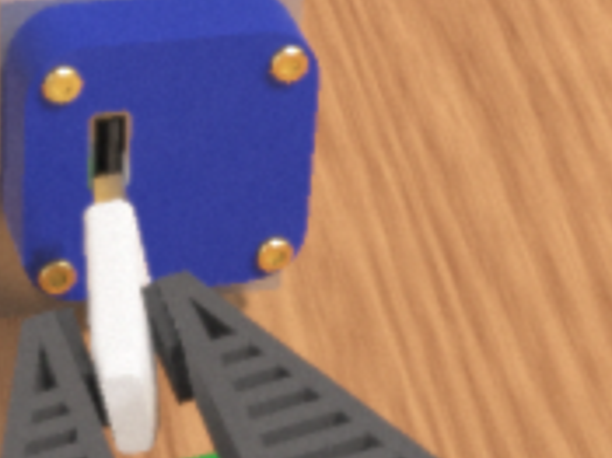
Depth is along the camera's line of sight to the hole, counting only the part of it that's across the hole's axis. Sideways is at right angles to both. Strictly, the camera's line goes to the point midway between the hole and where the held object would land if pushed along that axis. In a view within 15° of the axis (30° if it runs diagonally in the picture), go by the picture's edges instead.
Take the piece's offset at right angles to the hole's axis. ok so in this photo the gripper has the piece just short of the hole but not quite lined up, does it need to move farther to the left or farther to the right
farther to the right
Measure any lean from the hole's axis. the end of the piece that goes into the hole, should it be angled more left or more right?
left
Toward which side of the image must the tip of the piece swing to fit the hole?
Left
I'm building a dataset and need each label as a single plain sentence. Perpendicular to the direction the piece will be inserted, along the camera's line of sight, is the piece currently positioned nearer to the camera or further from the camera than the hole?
It is positioned further from the camera.
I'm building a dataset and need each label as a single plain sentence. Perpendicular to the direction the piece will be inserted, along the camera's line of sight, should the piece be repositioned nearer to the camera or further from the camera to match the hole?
It should be repositioned nearer to the camera.
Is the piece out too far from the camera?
Yes
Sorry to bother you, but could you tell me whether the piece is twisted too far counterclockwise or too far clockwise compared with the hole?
Counterclockwise
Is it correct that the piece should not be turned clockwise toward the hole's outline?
No
